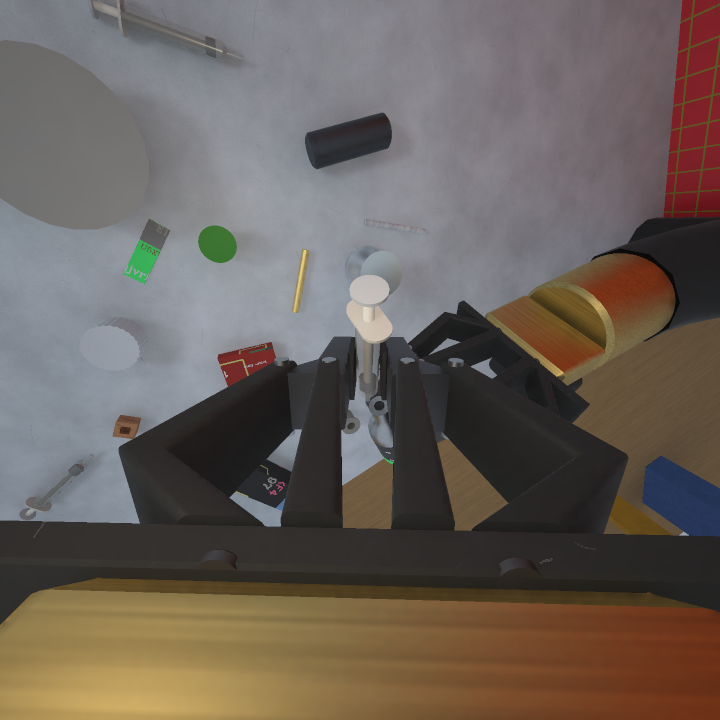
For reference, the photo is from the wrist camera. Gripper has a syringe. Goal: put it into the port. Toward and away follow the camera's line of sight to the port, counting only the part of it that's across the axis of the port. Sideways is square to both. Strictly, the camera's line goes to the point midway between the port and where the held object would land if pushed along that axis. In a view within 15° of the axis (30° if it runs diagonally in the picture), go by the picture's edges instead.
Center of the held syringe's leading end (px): [367, 399]
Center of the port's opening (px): [379, 405]
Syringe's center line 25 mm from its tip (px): [367, 379]
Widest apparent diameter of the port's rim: 11 px
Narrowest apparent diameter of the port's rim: 10 px
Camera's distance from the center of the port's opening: 17.9 cm
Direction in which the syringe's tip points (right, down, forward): [0.01, 0.51, 0.86]
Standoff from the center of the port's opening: 4.3 mm
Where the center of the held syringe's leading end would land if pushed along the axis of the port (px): [369, 402]
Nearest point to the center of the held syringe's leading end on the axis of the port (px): [377, 402]

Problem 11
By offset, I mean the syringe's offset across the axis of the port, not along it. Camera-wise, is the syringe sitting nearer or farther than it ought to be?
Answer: farther

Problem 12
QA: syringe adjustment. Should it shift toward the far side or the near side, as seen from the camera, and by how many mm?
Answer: Near side, 4.9 mm

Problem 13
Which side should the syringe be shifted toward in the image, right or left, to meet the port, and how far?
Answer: Right, 4.6 mm

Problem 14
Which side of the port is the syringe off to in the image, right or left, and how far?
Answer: Left, 4.6 mm

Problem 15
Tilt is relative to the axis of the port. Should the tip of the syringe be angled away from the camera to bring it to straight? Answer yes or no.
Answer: no

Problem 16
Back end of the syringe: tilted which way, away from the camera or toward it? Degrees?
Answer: Toward the camera, 8°

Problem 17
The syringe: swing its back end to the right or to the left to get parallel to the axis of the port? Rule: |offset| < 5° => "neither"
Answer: Left

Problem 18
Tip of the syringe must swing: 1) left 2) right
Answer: 2
